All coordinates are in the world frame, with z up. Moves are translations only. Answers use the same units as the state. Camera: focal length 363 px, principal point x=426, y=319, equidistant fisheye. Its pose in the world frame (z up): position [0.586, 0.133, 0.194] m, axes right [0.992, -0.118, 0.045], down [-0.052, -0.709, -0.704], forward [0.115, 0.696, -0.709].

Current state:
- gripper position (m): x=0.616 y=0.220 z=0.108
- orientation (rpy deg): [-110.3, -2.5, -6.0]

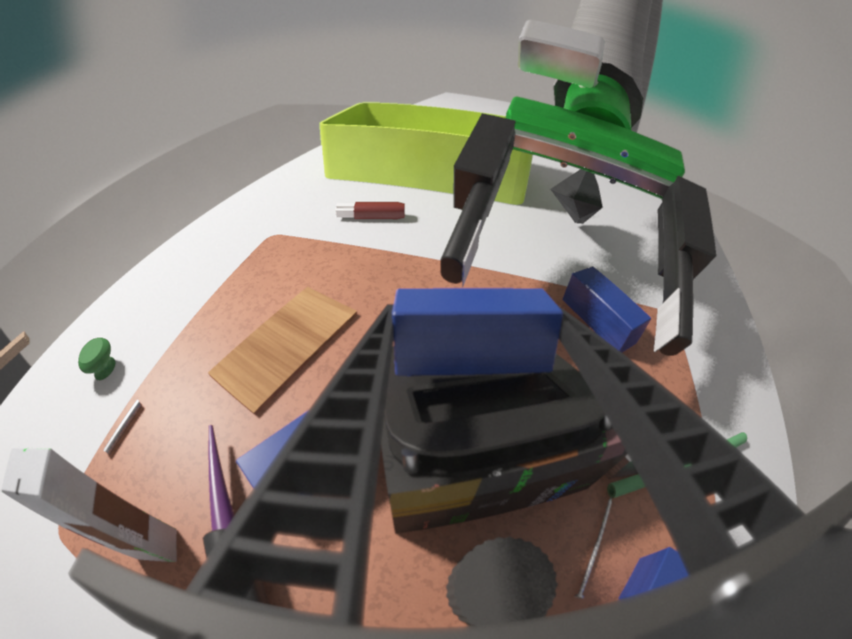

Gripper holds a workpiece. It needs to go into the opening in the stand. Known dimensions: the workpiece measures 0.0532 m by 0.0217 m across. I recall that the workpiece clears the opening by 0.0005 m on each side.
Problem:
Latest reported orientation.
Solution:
[-110.3, -2.5, -6.0]

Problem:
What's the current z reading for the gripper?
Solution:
0.108 m
